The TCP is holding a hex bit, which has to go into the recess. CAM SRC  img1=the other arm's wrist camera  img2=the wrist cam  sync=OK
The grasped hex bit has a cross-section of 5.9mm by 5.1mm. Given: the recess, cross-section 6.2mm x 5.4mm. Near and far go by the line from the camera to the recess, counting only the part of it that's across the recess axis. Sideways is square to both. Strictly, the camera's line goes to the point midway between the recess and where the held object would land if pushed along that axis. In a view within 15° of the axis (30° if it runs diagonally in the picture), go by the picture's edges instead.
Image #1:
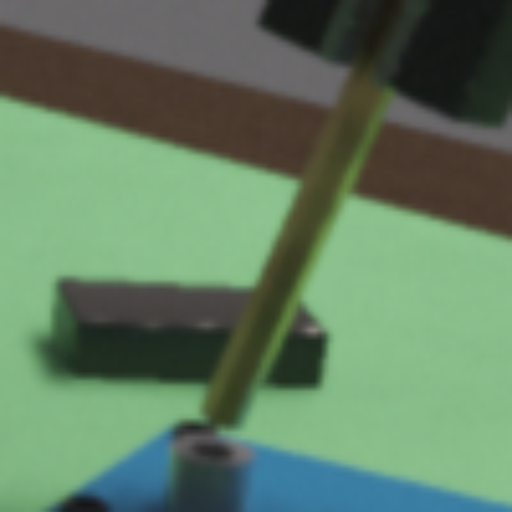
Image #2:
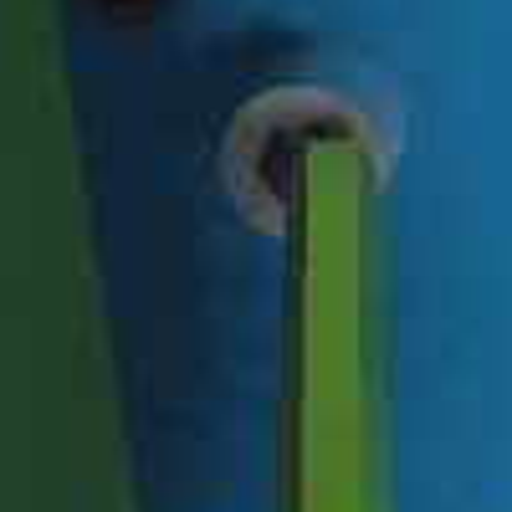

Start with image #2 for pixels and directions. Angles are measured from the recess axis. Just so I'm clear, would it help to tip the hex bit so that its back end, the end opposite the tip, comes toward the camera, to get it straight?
Yes
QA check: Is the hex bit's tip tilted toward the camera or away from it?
The tip is tilted 7° toward the camera.
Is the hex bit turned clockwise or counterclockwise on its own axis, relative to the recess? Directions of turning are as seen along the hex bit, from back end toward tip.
clockwise
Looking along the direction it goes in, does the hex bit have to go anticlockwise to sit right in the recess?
Yes
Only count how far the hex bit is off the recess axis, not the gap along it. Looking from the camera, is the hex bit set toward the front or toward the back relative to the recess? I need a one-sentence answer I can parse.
It is set toward the front.
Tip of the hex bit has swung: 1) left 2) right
1
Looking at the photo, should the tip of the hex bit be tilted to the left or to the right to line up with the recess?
To the right.
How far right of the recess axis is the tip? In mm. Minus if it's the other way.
2
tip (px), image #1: (219, 422)
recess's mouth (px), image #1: (212, 449)
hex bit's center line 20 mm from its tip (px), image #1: (285, 275)
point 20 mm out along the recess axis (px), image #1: (233, 293)
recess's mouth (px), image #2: (302, 165)
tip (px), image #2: (333, 171)
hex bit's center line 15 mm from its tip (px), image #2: (333, 330)
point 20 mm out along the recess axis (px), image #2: (229, 309)
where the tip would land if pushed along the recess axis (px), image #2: (341, 154)
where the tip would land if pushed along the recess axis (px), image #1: (216, 443)
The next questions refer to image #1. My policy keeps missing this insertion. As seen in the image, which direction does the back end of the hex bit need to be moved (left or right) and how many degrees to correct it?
Left, 16 degrees
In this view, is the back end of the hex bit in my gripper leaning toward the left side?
No
